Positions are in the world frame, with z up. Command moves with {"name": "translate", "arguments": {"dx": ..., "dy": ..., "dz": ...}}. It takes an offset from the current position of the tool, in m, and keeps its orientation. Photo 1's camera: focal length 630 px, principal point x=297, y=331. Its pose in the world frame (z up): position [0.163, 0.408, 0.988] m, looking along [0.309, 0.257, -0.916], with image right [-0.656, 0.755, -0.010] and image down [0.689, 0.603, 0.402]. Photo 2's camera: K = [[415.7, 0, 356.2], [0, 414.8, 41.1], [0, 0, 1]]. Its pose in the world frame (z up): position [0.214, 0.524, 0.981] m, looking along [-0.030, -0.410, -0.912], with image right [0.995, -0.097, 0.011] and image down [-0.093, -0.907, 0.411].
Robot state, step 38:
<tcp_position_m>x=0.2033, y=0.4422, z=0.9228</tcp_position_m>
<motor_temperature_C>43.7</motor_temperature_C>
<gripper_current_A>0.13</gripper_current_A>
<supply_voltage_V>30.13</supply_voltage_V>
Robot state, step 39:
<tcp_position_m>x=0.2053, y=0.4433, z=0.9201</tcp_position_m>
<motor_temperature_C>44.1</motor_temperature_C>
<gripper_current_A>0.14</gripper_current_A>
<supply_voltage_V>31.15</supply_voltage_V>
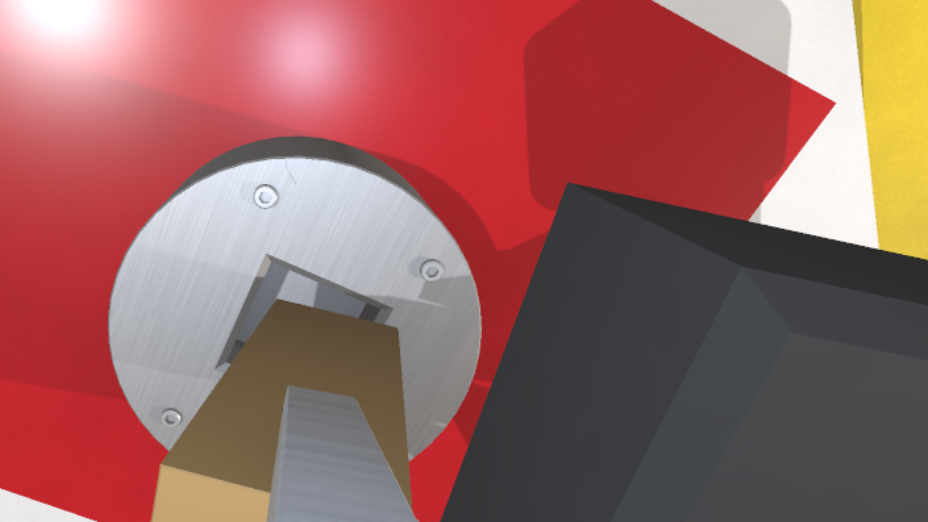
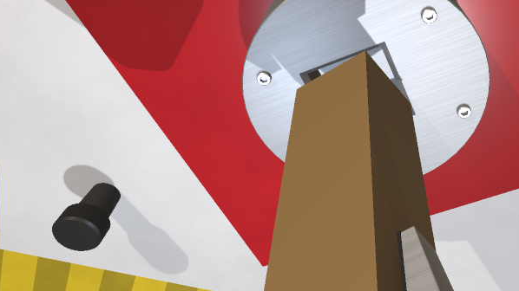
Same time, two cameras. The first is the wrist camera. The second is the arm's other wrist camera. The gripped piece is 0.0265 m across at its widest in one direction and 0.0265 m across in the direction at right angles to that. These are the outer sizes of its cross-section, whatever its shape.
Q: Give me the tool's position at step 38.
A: x=0.2033, y=0.4422, z=0.9228
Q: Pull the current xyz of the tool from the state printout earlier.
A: x=0.2053, y=0.4433, z=0.9201
